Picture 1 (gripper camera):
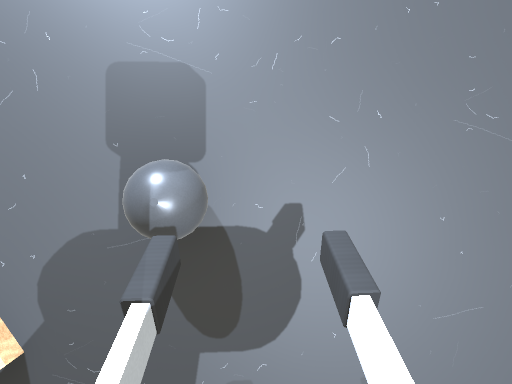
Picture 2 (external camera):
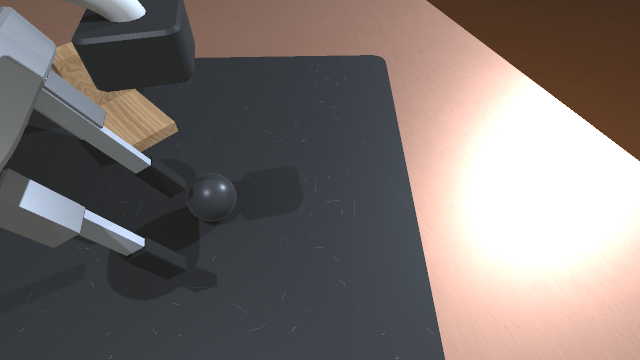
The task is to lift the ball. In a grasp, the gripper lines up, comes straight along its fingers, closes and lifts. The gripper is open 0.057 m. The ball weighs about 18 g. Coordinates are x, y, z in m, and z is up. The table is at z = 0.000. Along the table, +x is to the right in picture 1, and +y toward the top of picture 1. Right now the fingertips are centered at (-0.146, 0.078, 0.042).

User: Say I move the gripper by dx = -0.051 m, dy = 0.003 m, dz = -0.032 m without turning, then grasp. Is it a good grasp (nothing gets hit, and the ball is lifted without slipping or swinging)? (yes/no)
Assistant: no

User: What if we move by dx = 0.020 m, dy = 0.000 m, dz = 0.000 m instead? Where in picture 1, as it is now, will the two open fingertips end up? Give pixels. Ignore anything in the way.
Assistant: (228, 249) and (369, 245)

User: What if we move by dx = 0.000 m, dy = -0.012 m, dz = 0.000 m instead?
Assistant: (179, 280) and (320, 276)

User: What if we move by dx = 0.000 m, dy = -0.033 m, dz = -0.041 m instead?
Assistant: (197, 294) and (302, 291)

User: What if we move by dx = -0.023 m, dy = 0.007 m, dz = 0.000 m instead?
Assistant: (121, 232) and (264, 228)

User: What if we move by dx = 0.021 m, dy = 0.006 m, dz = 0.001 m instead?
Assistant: (230, 236) and (372, 232)

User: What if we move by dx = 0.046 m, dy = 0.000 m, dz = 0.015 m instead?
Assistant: (301, 258) and (459, 254)
